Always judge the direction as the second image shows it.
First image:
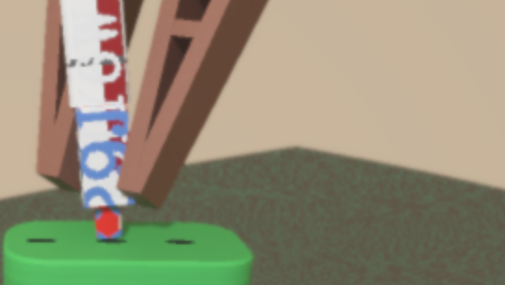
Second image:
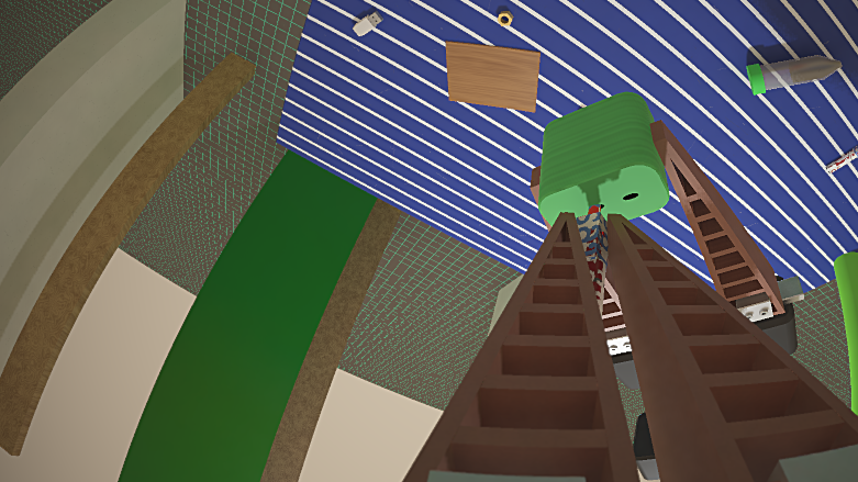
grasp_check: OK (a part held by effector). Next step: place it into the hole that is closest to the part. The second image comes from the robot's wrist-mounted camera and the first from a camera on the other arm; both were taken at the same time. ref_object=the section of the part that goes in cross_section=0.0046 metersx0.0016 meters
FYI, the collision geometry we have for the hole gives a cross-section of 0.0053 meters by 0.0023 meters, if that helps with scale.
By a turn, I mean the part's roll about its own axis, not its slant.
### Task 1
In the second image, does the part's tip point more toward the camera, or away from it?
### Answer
away

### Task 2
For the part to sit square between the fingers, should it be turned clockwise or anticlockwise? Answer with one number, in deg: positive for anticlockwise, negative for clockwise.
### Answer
-32.2

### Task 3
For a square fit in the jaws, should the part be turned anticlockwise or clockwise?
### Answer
clockwise
